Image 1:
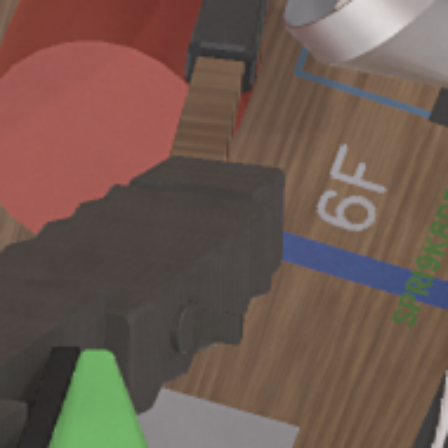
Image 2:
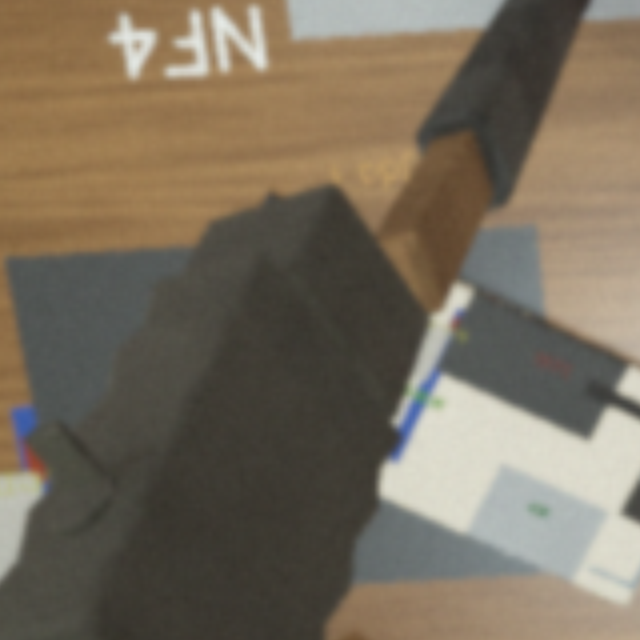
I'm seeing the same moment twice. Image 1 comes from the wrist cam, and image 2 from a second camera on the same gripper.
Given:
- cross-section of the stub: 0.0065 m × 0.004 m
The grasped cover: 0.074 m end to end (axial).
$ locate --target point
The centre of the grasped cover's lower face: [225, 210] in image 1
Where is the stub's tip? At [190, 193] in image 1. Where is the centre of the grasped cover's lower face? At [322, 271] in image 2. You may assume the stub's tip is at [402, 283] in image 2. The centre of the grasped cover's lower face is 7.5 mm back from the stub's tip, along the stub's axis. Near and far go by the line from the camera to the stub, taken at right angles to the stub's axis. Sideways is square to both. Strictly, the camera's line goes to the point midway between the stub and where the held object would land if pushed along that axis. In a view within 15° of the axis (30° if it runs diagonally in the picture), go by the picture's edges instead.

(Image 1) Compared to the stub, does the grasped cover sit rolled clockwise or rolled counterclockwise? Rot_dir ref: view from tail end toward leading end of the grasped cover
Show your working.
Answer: Across its leading end, its midline runs from [224, 260] to [227, 160]
Matched to the stub, that would run from [218, 259] to [233, 161]
So it's rolled about 7° counterclockwise
Final answer: counterclockwise

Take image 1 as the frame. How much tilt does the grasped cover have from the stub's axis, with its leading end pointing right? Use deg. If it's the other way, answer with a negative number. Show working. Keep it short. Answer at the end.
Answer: Leading end at [225, 210]
30 mm back along its center line: [83, 316]
If it were straight, that would be at [189, 407]
The difference has a component of 122.7 px left
At about 12.28 px/mm, that's 122.7 / 12.28 = 10.0 mm
Its tail end leans asin(10.0 / 30) = 19° that way, so its leading end points right
Final answer: 19

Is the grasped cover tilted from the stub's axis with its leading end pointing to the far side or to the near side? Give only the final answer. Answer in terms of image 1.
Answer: far side

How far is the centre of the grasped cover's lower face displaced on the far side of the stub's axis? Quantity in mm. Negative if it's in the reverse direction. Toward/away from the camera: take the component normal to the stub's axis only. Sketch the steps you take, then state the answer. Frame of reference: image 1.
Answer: Image 1: leading end at [225, 210], stub at [190, 193]
Image 2: leading end at [322, 271], stub at [402, 283]
Let g be the gap along the axis, d the offset away from image 1's camera, and s the offset to the right in image 1
s ≈ 4.1 mm
In image 1 it looks 1.0 mm out along the axis: 0.52 g + 0.85 d - 0.02 s = 1.0
In image 2 it looks 1.8 mm out along the axis: 0.37 g - 0.59 d - 0.72 s = 1.8
Solving: g = 7.5 mm, d = -3.3 mm
Final answer: -3.3
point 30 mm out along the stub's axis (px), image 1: [148, 371]
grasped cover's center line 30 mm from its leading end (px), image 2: [168, 619]
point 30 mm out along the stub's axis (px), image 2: [312, 456]
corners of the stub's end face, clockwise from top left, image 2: [369, 253], [410, 242], [435, 312], [395, 323]
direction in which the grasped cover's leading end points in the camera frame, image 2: [0.11, -0.62, 0.78]
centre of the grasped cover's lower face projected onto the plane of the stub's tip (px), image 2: [344, 238]
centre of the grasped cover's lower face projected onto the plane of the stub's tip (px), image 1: [232, 174]
